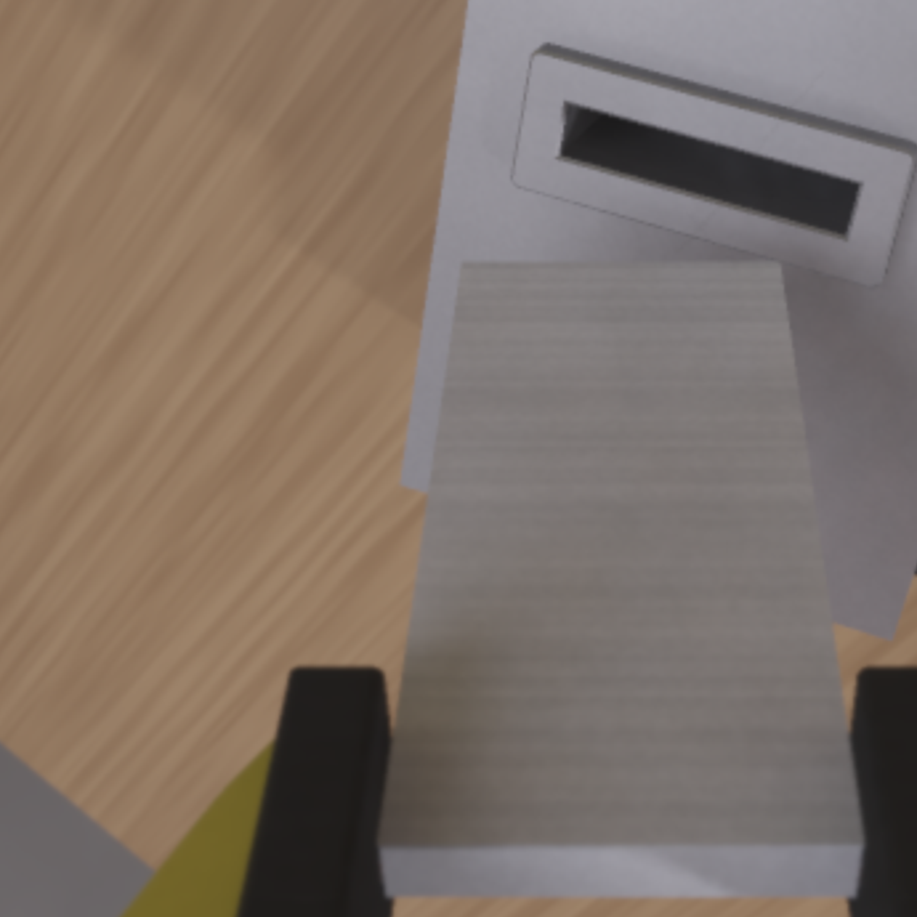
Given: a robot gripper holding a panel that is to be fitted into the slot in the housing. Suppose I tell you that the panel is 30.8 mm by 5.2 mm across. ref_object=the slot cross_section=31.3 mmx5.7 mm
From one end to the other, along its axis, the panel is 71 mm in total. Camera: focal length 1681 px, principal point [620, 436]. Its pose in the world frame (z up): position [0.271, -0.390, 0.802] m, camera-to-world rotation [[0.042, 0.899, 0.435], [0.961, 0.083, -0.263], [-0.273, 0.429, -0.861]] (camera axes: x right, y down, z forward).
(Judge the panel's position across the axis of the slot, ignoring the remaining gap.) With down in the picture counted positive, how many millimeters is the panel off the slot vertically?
7.2 mm

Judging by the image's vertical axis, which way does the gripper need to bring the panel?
Up

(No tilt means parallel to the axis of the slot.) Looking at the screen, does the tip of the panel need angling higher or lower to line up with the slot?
Lower

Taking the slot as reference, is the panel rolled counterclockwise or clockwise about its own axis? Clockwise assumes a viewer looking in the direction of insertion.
Counterclockwise

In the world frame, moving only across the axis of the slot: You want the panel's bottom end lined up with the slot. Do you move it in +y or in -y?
+y

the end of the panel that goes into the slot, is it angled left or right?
left

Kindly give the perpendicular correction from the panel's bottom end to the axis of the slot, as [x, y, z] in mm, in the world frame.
[-7.0, 5.1, 0.0]

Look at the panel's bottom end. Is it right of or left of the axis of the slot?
Left

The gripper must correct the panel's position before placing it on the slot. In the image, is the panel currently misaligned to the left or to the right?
To the left

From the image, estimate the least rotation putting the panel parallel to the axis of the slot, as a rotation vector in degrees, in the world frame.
[15, -11, 0]

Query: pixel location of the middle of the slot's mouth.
[705, 170]

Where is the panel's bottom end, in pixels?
[620, 283]

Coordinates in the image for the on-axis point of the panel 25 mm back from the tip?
[620, 437]

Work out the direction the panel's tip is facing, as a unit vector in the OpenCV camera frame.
[0.00, -0.60, 0.80]

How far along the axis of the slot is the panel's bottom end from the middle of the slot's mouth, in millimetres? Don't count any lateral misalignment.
15.0 mm

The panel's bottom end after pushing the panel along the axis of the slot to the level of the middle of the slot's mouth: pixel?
[659, 233]
